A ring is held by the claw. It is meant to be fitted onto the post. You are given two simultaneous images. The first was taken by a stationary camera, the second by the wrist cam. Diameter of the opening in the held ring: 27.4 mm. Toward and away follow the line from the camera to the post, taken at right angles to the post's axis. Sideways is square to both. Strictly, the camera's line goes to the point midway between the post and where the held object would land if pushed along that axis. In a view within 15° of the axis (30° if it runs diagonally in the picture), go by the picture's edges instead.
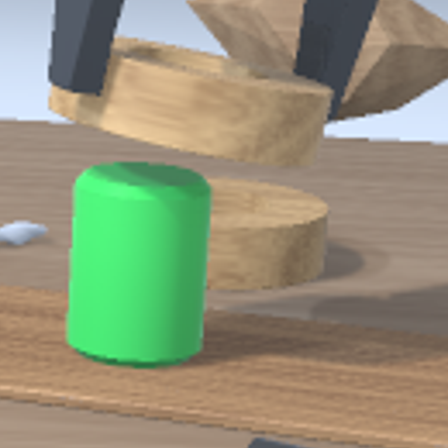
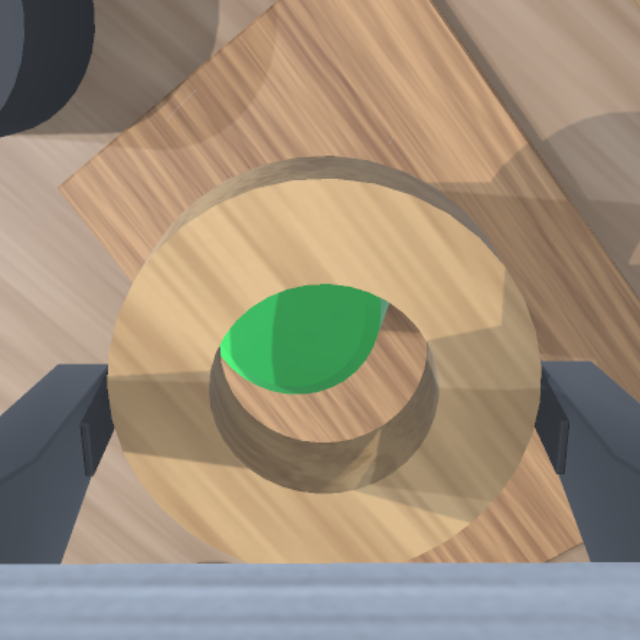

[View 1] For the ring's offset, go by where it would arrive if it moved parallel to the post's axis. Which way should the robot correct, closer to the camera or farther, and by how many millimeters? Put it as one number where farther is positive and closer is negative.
-2.3 mm

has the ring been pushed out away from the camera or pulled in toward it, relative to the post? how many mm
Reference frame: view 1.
pushed out away from the camera, 2.3 mm

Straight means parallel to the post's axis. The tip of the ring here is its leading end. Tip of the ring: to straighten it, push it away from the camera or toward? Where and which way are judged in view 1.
Away

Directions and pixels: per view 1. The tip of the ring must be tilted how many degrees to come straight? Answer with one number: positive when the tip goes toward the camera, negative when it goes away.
-4°

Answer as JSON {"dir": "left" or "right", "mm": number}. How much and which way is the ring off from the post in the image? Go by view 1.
{"dir": "right", "mm": 6.4}

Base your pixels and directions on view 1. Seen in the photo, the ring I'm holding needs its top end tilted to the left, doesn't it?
Yes

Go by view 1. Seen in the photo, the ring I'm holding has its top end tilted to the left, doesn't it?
No
